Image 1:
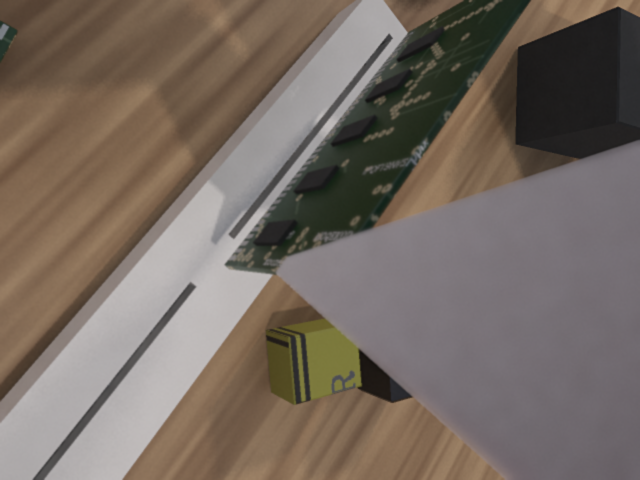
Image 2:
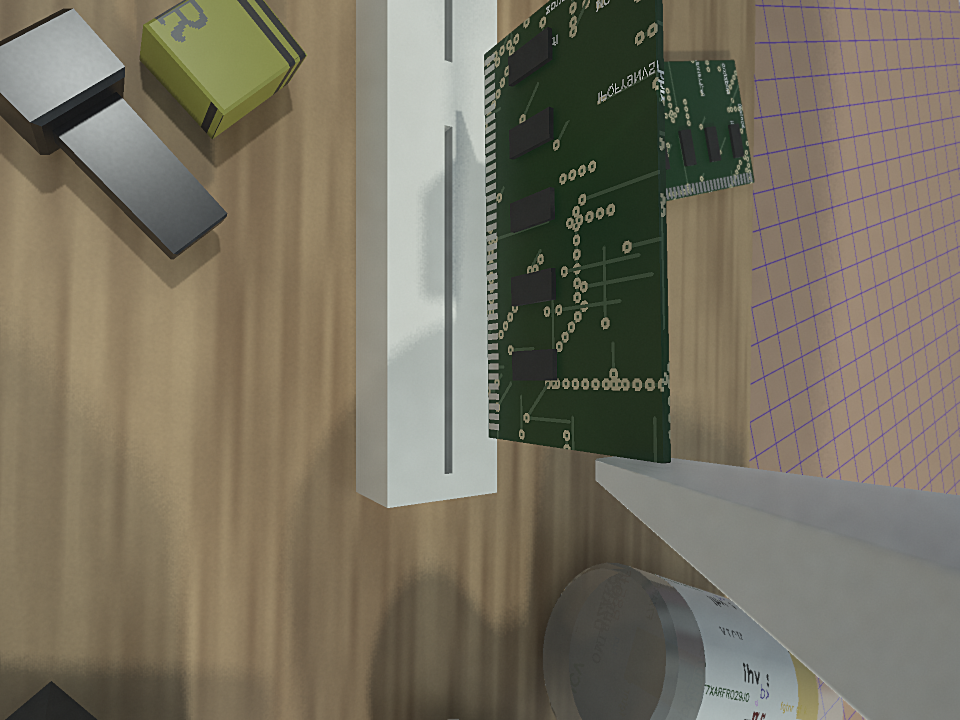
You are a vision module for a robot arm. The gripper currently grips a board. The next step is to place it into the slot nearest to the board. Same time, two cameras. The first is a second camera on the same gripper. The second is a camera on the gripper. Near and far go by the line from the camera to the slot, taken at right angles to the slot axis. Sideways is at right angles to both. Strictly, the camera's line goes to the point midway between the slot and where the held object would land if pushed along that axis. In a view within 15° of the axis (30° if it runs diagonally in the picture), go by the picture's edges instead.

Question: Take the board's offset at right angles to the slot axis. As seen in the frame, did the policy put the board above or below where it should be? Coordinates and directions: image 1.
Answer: Below
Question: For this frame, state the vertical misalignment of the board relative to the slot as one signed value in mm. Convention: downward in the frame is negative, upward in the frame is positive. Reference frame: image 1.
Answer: -3.6 mm
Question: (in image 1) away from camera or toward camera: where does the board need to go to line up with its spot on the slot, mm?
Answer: away from camera, 9.1 mm
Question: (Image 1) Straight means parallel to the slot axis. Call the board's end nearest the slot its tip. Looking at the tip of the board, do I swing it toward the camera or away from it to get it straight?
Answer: Toward
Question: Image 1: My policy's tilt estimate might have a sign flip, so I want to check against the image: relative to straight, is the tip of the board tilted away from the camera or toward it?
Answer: The tip is tilted away from the camera.
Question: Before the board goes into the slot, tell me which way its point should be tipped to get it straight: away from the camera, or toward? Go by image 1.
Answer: Toward
